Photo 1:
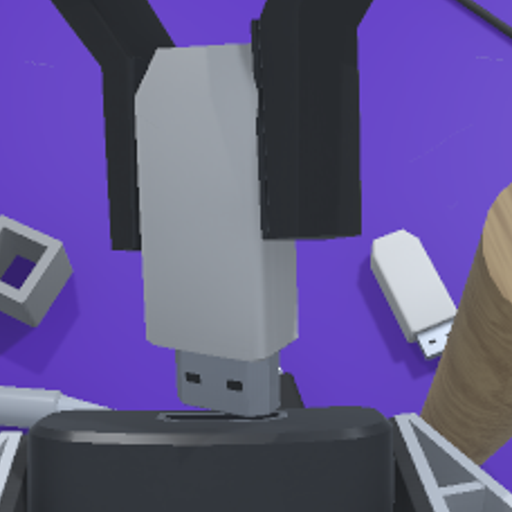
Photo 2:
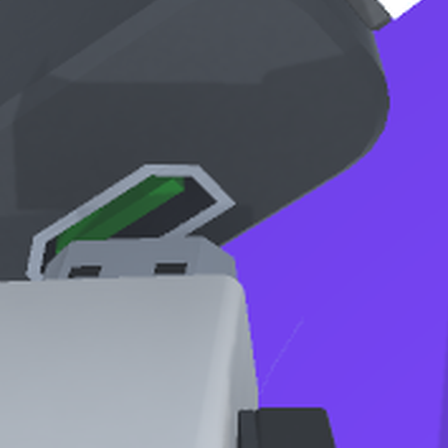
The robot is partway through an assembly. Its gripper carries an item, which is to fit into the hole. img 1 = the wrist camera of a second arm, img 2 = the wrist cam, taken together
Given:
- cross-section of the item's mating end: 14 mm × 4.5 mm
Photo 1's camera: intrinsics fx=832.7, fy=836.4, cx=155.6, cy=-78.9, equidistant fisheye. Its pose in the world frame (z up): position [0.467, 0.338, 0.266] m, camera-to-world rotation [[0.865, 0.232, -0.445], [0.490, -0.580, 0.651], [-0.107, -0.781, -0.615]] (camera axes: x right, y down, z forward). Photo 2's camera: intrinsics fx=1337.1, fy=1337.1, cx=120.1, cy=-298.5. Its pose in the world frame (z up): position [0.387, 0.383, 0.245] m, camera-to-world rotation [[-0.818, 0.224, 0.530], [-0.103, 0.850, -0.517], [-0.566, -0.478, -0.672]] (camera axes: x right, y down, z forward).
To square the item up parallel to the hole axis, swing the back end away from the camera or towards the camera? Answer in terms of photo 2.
away
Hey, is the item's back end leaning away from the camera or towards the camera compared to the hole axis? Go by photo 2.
towards
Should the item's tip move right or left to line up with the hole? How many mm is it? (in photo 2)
1.6 mm left
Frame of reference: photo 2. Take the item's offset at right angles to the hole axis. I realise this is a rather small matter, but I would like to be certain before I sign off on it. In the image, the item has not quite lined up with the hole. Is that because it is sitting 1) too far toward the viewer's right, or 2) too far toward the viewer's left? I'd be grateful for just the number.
1
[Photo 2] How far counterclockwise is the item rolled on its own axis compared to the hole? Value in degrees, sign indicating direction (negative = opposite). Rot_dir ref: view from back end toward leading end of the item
-30
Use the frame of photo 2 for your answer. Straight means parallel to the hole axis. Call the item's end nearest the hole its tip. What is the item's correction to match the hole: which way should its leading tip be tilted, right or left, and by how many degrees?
Left, 9 degrees
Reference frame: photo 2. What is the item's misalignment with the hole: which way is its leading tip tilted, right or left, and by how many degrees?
Right, 9 degrees
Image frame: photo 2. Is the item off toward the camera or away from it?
away
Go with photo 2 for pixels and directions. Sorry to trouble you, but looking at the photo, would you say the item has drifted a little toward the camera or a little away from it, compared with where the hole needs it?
away
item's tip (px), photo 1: (223, 405)
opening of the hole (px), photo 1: (222, 417)
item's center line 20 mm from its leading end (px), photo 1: (218, 261)
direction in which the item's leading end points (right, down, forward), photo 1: [0.05, 0.98, -0.17]
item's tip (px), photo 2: (141, 265)
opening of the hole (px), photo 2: (119, 229)
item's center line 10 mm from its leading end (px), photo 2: (118, 351)
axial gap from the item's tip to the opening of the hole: 1.2 mm
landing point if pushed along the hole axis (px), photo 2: (141, 252)
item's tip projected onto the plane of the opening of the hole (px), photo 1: (224, 414)
